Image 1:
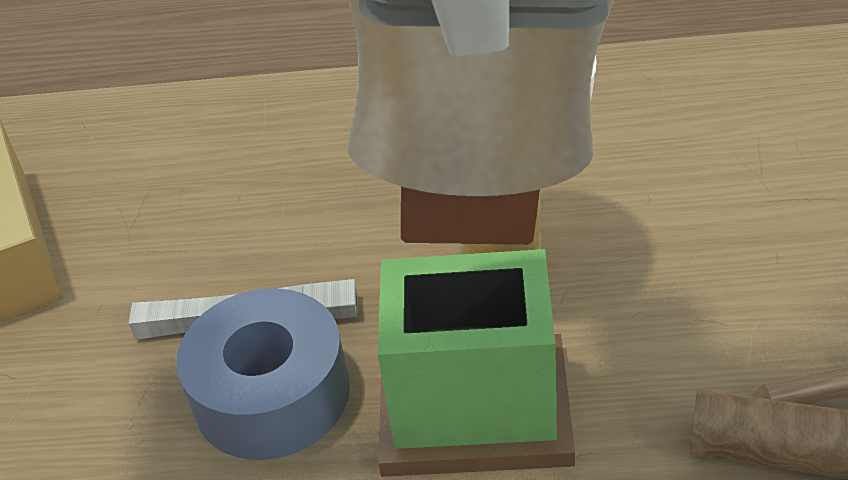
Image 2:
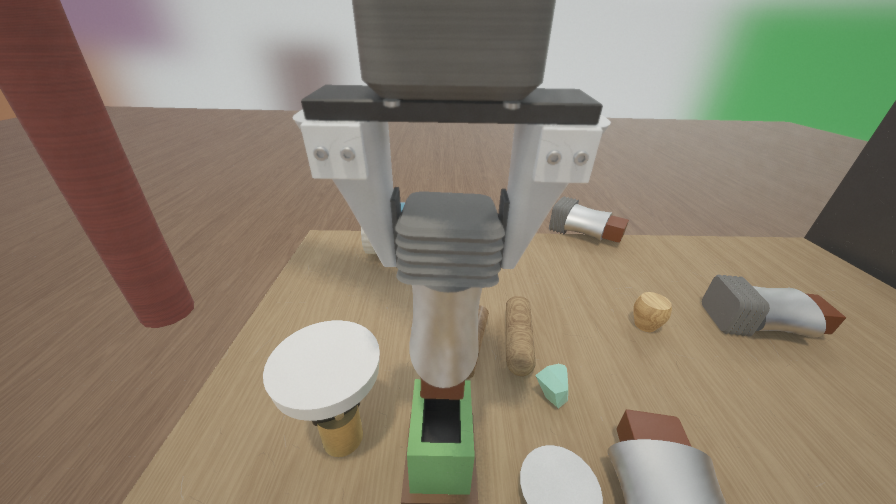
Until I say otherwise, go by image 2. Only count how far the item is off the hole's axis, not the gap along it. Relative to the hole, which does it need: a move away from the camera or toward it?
toward

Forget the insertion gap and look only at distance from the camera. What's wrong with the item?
Too far from the camera.

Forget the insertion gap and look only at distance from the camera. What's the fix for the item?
Move it toward the camera.

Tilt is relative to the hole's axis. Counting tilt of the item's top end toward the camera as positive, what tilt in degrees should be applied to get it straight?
6.3°
